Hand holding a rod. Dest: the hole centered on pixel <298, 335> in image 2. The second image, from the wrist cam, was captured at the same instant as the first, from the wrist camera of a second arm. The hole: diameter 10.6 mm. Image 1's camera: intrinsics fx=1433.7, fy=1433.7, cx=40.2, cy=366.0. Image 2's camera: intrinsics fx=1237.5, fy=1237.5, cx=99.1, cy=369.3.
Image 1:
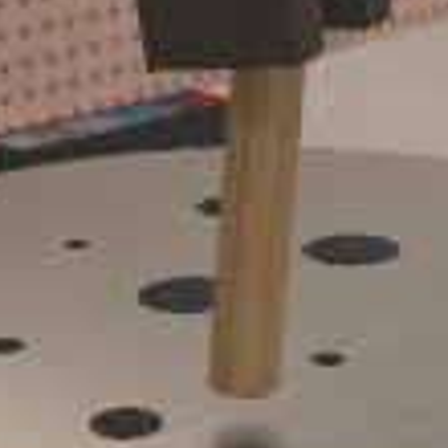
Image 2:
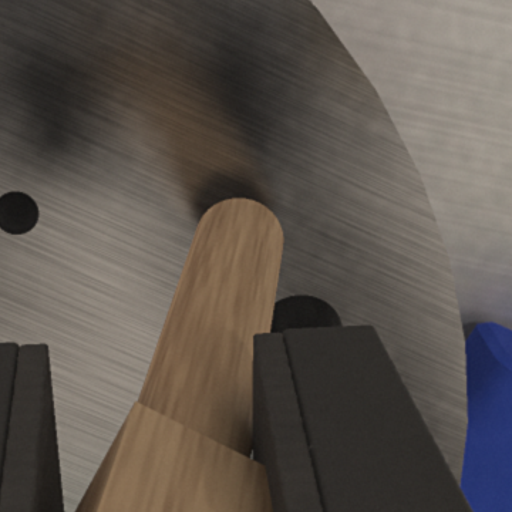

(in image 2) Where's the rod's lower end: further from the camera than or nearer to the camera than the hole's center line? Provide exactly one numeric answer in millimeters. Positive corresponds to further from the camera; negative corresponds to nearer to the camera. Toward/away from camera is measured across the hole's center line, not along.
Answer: -16
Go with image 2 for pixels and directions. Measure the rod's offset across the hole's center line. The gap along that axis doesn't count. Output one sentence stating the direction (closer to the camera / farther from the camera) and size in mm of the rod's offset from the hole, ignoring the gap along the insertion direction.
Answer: The rod is 16 mm closer to the camera.
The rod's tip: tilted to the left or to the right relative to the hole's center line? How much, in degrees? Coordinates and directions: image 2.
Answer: 9 deg right
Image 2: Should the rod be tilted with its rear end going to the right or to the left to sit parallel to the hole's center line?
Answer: right
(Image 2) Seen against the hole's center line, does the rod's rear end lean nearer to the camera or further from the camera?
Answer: nearer
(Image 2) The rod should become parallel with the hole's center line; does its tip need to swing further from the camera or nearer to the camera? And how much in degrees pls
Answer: 3 deg nearer
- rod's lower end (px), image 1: (242, 390)
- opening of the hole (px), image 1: (126, 423)
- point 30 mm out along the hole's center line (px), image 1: (116, 221)
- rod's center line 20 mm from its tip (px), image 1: (253, 249)
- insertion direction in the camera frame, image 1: [0.07, 0.92, 0.39]
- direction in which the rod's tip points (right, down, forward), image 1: [-0.04, 0.96, 0.27]
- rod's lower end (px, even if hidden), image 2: (239, 237)
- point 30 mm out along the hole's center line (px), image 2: (337, 464)
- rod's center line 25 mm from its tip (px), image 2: (217, 328)
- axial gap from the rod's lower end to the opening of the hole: 5 mm
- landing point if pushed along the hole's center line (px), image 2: (236, 222)
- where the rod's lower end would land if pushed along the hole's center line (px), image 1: (243, 421)
